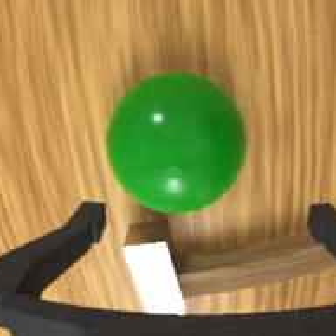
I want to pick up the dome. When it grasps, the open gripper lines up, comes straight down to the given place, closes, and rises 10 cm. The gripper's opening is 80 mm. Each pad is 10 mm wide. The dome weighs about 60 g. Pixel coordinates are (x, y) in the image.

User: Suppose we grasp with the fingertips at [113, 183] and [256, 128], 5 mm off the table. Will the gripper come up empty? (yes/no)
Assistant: no
